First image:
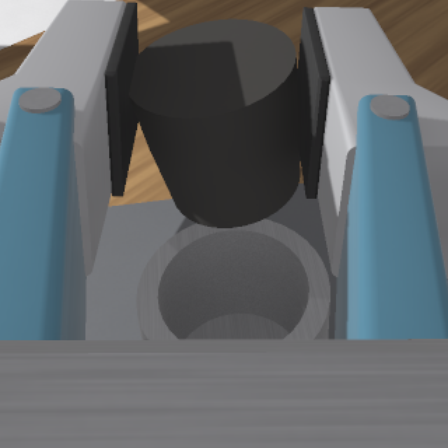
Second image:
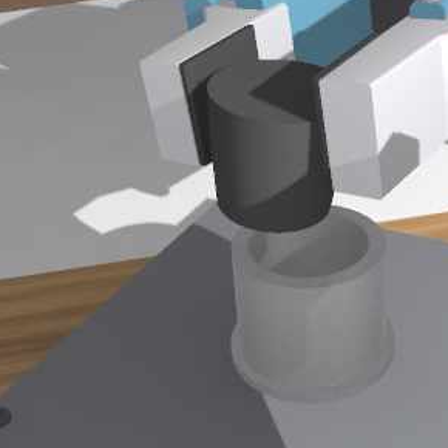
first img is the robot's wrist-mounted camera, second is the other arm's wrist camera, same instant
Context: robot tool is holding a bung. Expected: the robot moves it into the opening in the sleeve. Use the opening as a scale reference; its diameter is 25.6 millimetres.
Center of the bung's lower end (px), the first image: [235, 178]
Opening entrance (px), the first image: [233, 287]
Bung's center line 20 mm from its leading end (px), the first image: [214, 83]
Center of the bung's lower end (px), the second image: [274, 199]
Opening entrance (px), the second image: [308, 242]
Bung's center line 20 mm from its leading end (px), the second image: [279, 107]
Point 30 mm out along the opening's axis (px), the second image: [302, 111]
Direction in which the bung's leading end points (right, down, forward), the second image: [-0.07, 0.88, 0.47]
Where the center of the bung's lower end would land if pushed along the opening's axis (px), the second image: [278, 265]
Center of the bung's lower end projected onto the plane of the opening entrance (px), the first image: [238, 241]

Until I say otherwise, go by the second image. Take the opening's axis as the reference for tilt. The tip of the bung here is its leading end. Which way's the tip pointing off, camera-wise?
Away from the camera.

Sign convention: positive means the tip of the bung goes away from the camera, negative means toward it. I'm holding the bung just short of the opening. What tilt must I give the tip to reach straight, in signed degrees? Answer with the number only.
-4

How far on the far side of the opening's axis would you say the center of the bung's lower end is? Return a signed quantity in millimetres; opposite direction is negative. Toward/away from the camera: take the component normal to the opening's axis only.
-8
